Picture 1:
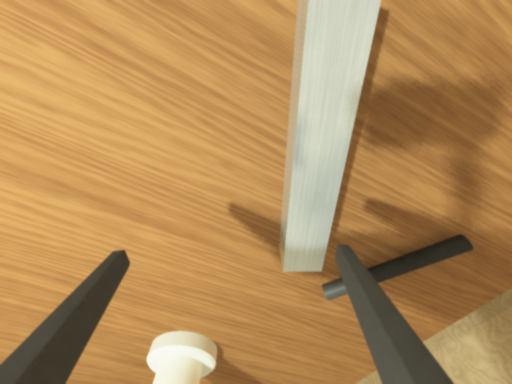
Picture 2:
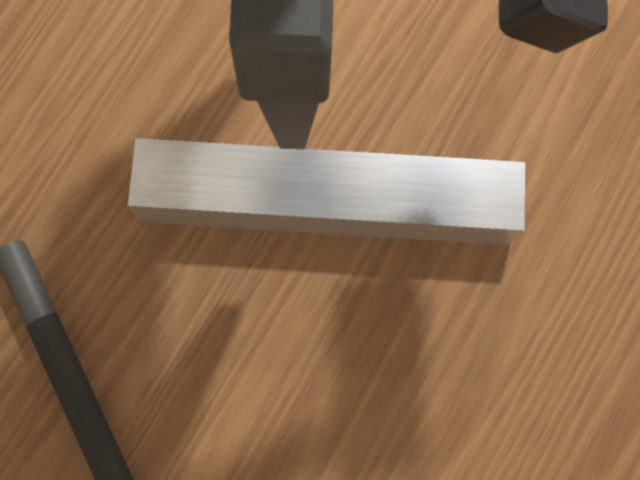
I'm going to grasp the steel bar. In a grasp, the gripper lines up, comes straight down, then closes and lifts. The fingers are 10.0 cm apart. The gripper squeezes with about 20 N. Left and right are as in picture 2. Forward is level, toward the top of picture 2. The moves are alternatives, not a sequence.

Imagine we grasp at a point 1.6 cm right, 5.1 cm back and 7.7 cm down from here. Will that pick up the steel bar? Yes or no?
Yes

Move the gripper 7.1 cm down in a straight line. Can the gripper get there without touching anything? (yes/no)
no

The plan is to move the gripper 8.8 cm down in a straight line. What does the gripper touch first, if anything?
The steel bar

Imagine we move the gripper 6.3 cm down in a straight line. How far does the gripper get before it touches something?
About 5.4 cm
